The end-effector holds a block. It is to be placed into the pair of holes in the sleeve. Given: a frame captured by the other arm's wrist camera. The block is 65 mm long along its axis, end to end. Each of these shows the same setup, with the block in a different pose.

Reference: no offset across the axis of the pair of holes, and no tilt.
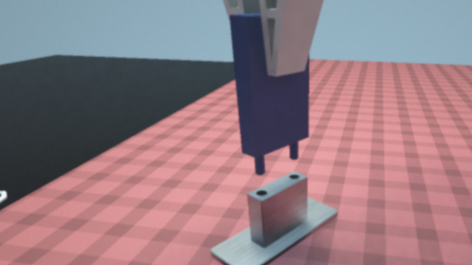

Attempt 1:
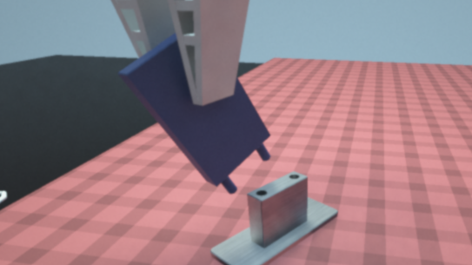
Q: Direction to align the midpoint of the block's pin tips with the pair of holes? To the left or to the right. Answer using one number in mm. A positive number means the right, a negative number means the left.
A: 13.1
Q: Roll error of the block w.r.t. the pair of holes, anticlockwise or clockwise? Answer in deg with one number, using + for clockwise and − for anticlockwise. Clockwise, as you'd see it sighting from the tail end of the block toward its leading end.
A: 5
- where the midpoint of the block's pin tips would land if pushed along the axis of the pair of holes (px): [251, 188]
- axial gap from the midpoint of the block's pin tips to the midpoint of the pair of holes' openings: 7.5 mm

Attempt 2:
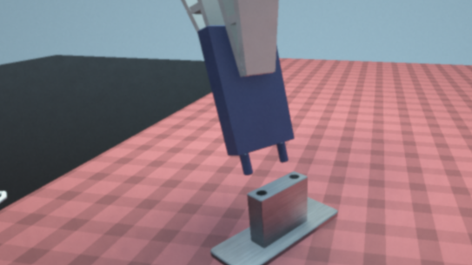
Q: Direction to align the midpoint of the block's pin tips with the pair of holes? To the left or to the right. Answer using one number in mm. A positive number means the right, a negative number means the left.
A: 5.2
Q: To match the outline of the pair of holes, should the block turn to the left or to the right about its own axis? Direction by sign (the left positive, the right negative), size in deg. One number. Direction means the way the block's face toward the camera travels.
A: -4
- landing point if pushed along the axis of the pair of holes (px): [267, 179]
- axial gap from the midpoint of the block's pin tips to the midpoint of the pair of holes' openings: 6.4 mm

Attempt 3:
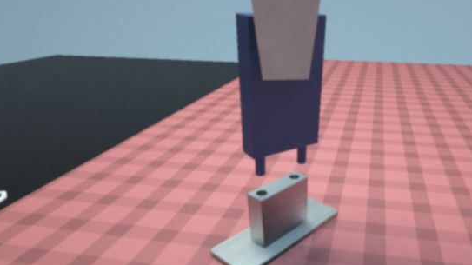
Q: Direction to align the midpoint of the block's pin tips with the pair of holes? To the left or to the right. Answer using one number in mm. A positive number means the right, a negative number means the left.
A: -1.7
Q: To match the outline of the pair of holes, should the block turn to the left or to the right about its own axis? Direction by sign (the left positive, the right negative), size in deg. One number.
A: -13
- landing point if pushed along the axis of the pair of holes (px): [282, 187]
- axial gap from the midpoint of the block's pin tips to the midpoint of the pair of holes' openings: 10.4 mm

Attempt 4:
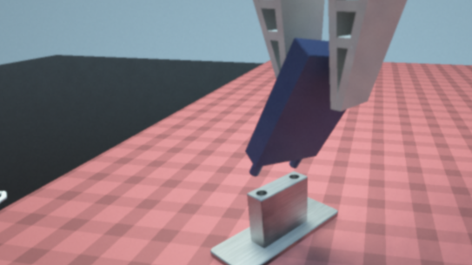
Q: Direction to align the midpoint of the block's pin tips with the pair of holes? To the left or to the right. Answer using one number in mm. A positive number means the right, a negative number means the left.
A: 1.9
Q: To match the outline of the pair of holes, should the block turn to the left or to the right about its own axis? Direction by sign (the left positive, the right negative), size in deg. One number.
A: -11
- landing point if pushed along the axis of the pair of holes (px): [274, 187]
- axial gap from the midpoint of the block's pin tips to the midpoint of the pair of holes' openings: 9.7 mm

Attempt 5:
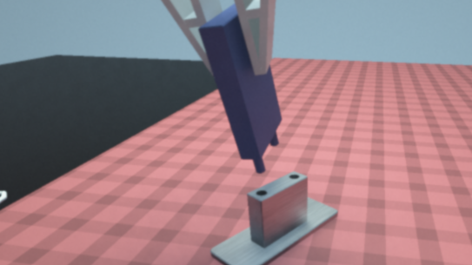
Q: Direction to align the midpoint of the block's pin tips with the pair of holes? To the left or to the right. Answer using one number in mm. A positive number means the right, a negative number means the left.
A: 4.5
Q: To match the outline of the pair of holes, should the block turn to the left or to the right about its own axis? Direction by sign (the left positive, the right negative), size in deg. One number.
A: 28
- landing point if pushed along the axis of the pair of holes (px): [269, 179]
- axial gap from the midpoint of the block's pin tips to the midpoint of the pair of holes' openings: 12.3 mm

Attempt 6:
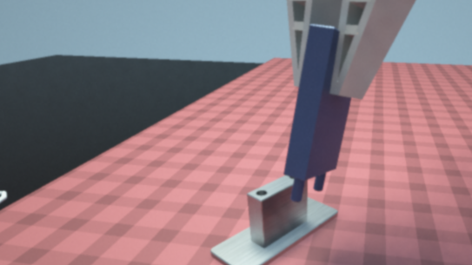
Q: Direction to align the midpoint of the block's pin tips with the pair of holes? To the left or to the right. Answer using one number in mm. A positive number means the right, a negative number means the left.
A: -13.2
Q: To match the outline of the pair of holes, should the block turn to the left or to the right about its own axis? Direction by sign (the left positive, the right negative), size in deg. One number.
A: 14
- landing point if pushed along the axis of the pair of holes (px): [307, 205]
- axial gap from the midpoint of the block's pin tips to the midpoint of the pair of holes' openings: 5.5 mm

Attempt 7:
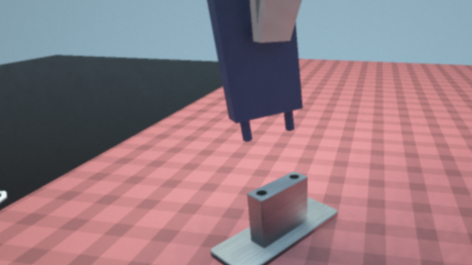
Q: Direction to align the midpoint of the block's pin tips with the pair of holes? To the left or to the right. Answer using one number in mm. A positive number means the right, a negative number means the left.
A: 3.4
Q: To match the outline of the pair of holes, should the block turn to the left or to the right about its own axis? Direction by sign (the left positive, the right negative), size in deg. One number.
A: -20
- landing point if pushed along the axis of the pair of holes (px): [271, 174]
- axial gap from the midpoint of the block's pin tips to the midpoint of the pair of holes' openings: 21.7 mm
